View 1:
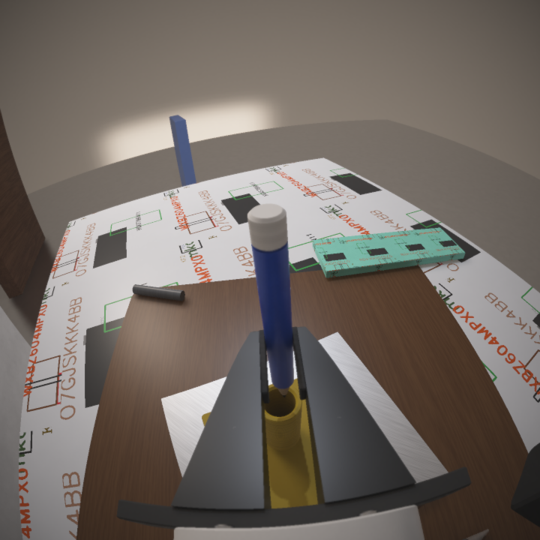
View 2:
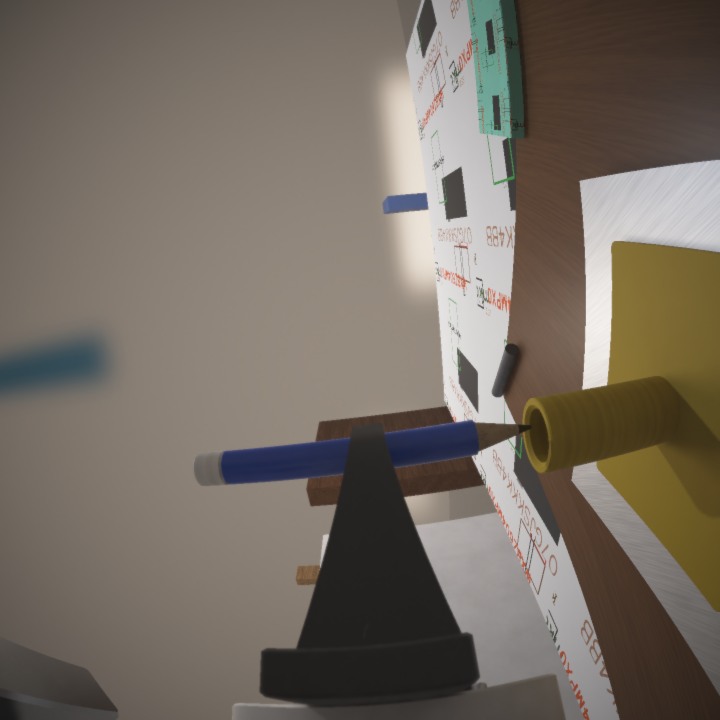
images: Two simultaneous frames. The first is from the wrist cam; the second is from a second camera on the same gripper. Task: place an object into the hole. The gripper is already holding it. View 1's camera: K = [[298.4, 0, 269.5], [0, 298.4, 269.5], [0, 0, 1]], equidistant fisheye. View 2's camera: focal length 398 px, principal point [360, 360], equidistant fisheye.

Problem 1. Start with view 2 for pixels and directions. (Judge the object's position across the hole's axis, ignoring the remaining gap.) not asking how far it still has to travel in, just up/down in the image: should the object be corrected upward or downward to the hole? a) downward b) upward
a
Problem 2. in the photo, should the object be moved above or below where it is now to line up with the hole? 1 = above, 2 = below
2
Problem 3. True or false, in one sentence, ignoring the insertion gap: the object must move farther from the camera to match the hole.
True, it must move farther from the camera.
